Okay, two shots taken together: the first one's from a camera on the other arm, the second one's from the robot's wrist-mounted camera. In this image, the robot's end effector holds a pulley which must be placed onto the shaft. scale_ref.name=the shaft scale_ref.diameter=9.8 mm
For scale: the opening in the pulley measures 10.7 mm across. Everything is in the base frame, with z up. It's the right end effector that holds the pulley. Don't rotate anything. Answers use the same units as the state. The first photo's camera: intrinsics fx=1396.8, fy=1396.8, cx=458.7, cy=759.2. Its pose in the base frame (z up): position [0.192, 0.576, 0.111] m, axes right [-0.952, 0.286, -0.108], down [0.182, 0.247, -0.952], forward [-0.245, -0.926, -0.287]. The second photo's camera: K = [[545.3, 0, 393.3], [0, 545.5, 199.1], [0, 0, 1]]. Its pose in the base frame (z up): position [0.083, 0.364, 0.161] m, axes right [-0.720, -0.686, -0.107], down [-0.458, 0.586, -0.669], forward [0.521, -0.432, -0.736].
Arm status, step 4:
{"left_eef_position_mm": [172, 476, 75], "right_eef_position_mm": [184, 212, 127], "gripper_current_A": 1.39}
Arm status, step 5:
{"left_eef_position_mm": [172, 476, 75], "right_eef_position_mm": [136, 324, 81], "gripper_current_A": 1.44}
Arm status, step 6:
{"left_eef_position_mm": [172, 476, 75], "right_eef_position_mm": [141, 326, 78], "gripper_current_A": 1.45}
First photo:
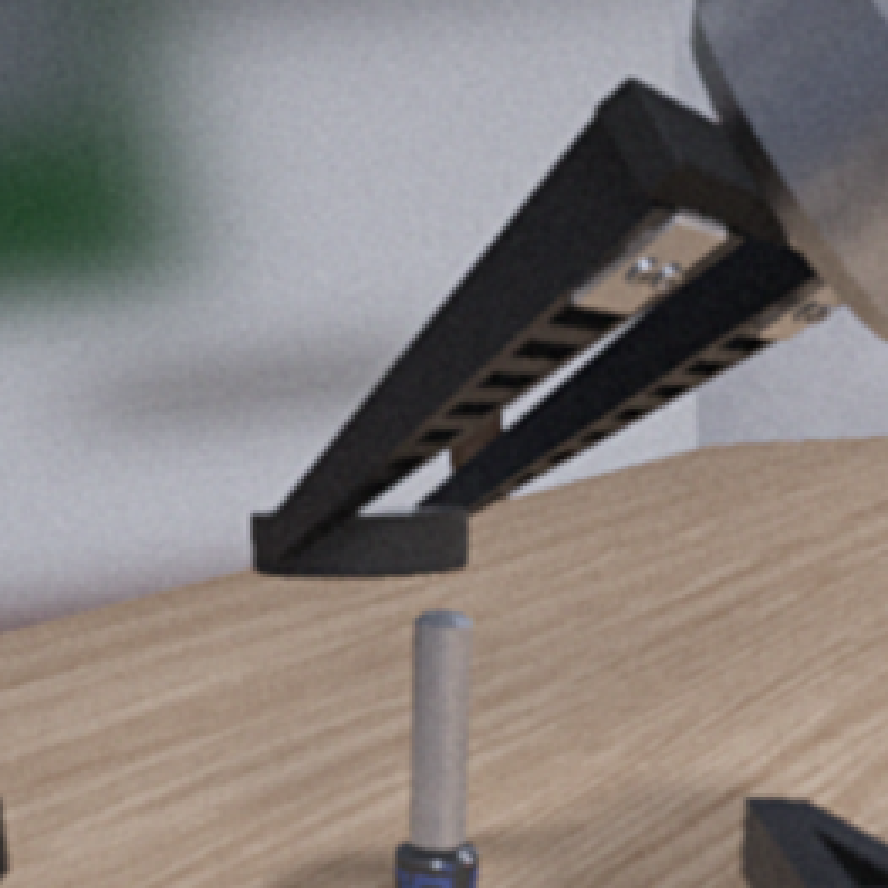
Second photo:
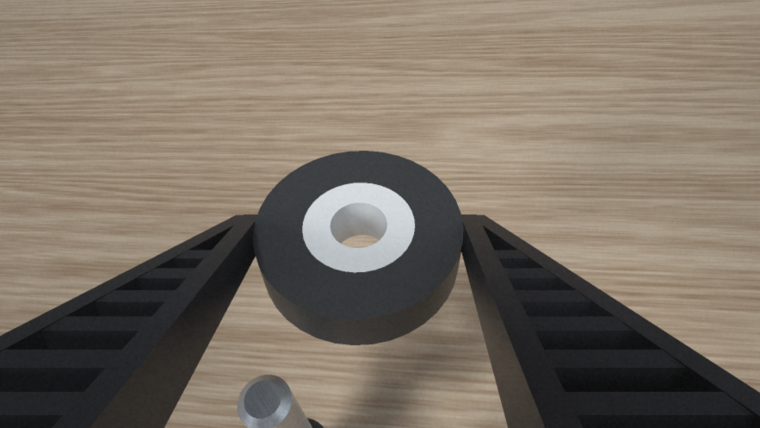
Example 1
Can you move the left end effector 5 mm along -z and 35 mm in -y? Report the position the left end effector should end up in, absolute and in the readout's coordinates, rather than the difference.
[172, 441, 70]

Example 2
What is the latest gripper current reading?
1.45 A
